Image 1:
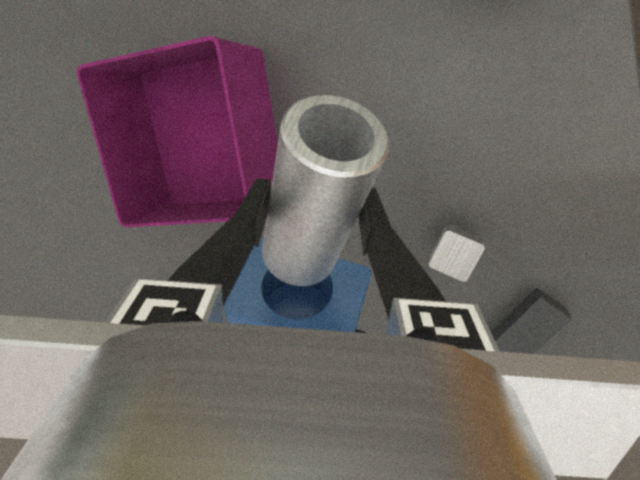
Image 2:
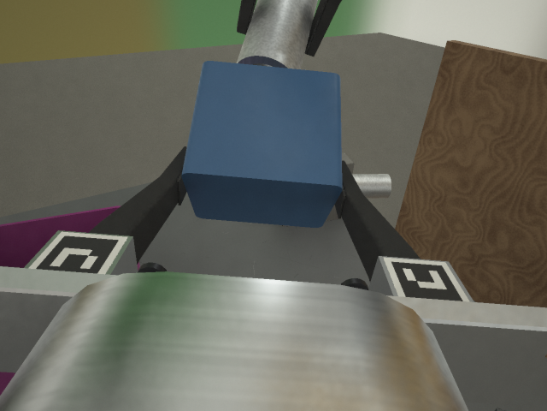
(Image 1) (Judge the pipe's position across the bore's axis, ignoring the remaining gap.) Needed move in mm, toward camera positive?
5.9 mm
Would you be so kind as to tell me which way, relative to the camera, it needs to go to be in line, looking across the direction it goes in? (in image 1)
Toward the camera
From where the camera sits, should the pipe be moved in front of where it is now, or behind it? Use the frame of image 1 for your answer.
in front
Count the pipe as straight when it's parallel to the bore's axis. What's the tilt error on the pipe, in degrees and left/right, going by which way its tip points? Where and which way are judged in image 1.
8° left
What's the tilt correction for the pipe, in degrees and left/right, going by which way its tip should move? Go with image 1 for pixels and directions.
8° right
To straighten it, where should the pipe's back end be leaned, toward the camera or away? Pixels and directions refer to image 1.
It should be leaned away from the camera.
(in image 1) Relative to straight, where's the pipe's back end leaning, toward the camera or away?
It's leaning toward the camera.
